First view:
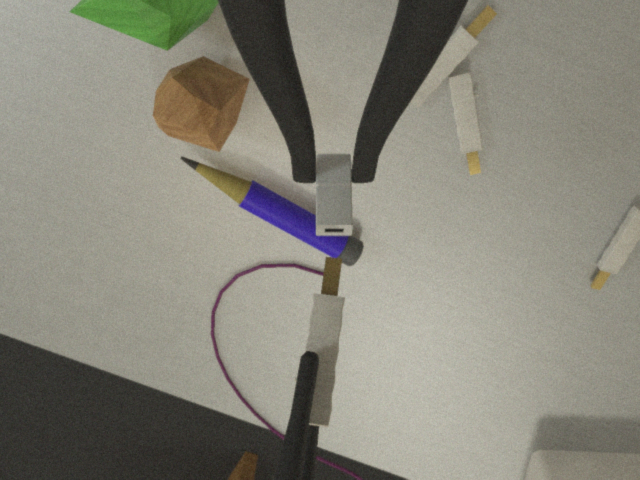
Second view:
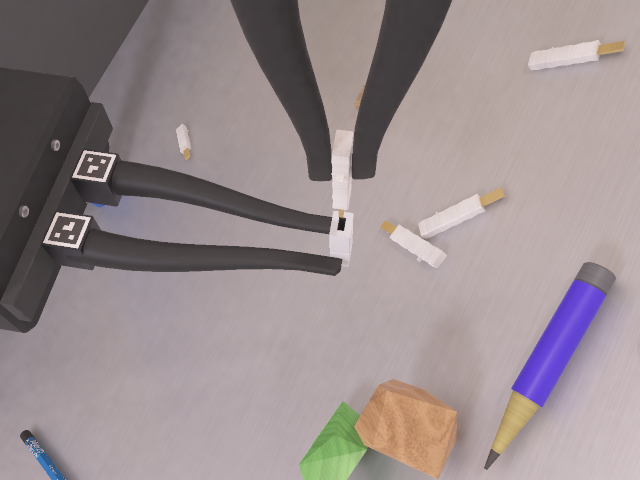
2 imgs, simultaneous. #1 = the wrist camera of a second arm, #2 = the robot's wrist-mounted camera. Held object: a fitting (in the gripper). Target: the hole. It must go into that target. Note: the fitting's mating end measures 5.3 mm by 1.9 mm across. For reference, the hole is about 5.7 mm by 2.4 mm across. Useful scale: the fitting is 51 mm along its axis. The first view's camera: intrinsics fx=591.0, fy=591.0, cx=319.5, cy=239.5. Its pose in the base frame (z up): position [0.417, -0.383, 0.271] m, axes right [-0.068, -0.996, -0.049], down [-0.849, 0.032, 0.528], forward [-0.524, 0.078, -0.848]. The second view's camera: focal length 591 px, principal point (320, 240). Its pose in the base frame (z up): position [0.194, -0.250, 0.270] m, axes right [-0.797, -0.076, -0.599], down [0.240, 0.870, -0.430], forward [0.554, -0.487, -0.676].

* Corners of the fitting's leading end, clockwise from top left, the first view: (325, 256), (342, 258), (342, 260), (325, 258)
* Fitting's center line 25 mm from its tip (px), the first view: (323, 335)
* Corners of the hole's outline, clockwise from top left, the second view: (339, 217), (345, 218), (343, 230), (337, 229)
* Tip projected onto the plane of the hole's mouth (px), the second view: (341, 224)
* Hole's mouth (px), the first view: (334, 230)
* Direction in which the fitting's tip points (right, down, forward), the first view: [0.13, -0.92, 0.37]
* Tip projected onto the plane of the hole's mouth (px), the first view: (333, 230)
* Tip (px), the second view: (341, 211)
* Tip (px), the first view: (334, 258)

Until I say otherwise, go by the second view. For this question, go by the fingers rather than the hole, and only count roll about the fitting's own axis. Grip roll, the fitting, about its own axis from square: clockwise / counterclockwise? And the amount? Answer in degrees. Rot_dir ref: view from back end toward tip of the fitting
11.0° clockwise
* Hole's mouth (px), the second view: (341, 224)
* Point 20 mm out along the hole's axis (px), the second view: (342, 196)
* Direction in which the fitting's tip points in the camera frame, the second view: [0.03, 0.37, 0.93]
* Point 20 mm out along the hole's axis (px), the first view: (334, 289)

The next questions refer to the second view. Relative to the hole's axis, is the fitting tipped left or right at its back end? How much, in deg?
0.0°
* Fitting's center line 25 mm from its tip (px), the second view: (342, 181)

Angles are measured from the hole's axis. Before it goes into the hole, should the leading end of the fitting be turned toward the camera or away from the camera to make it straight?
toward

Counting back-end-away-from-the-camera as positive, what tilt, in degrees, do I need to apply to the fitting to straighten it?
7.6 degrees
